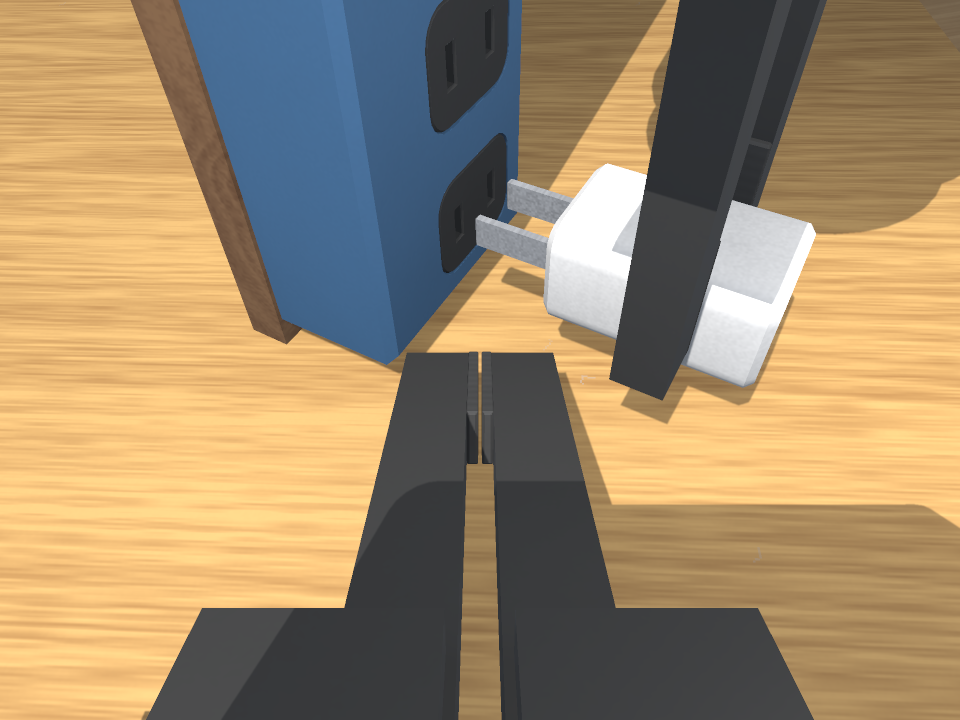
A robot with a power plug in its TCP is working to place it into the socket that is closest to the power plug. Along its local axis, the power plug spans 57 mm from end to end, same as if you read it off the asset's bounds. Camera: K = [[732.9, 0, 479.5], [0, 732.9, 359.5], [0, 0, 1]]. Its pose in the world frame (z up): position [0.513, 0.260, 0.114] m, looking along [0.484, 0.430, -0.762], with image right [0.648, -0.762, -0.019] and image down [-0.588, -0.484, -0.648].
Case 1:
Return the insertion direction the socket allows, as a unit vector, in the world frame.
[-0.19, 0.98, 0.00]
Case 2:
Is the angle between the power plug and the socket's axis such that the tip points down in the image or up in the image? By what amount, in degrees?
0°
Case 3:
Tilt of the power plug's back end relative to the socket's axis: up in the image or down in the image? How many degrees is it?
0°
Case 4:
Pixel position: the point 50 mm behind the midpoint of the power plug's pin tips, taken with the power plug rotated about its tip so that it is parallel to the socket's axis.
(746, 296)
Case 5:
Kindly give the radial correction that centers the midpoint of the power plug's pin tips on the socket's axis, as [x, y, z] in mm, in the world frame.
[0.2, 0.0, -0.1]
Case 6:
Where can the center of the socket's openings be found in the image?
(475, 204)
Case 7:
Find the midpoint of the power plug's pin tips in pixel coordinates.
(492, 210)
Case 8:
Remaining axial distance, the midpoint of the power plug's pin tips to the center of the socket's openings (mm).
4 mm
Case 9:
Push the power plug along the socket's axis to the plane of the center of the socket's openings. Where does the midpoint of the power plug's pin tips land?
(475, 205)
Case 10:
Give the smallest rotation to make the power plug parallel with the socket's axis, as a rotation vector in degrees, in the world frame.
[0, 0, 0]
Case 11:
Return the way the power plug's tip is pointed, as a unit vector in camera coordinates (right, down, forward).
[-0.87, -0.36, 0.33]
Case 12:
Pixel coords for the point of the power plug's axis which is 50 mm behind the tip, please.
(746, 296)
